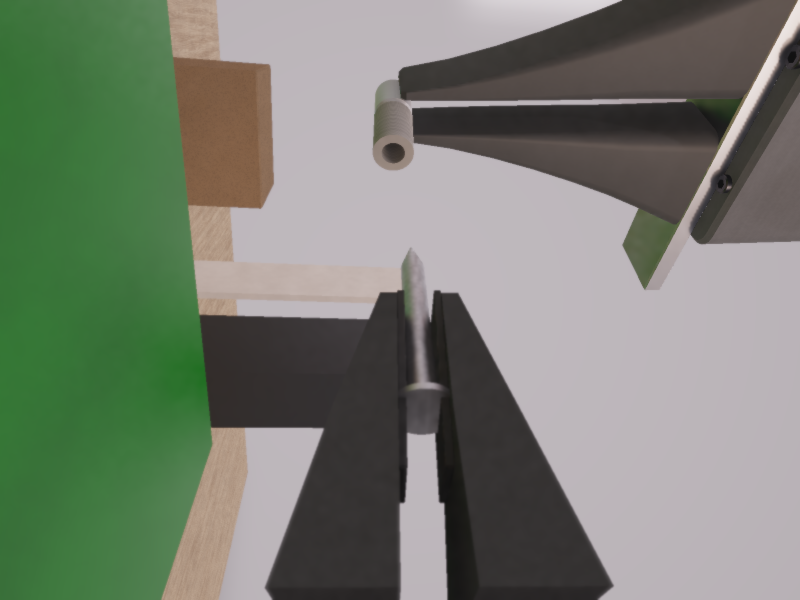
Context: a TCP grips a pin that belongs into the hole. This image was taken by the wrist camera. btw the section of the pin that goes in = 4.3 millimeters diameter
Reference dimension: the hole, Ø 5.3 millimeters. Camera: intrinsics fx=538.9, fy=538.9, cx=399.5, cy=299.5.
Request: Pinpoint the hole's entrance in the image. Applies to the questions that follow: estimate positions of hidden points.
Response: (393,153)

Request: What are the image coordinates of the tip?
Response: (410,248)

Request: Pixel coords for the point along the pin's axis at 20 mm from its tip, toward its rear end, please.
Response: (416,315)

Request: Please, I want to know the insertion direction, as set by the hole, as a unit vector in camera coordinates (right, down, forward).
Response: [-0.01, -0.75, 0.66]

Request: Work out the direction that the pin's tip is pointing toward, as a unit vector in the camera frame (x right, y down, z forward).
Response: [-0.03, -0.62, 0.79]

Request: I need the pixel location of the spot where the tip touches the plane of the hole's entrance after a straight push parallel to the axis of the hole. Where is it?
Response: (408,160)

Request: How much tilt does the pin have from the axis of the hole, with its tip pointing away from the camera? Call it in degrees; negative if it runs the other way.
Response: 10

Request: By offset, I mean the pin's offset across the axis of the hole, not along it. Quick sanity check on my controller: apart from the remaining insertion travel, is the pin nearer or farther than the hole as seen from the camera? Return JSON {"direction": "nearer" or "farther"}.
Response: {"direction": "farther"}

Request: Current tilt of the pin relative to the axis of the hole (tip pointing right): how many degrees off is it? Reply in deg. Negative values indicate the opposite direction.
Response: -1

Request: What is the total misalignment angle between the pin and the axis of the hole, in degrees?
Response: 10
